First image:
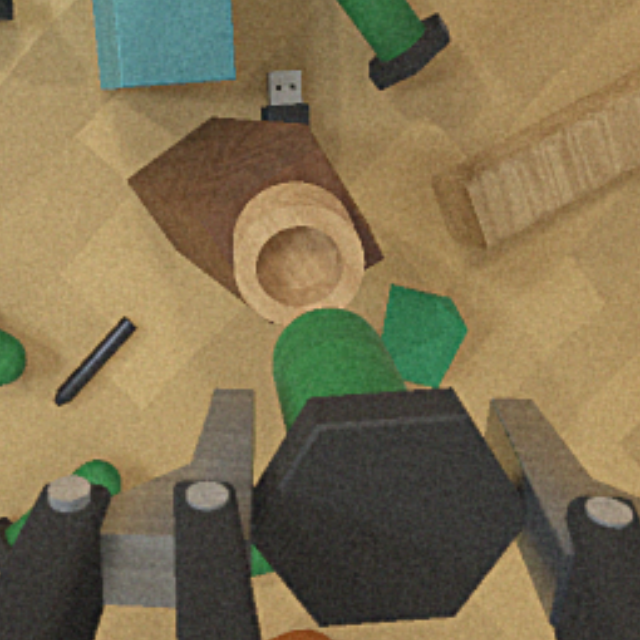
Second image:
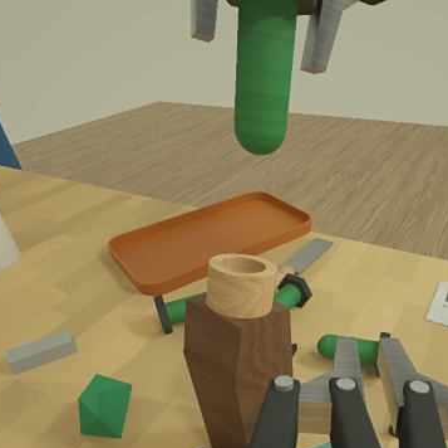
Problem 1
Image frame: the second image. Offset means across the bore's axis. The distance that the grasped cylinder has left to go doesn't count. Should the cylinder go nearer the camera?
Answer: No
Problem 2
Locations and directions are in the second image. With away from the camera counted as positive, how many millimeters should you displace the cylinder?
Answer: 3.3 mm
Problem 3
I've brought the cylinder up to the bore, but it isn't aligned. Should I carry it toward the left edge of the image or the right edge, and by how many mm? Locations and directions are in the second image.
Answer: The left edge, 1.0 mm
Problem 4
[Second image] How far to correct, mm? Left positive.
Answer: 1.0 mm
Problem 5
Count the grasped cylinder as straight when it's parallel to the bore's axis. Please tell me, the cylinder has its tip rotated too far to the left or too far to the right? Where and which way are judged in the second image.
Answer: Too far to the right.
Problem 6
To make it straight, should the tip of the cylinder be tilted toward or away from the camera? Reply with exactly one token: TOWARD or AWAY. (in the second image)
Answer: TOWARD
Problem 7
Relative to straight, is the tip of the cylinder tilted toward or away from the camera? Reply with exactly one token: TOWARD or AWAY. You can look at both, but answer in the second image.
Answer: AWAY
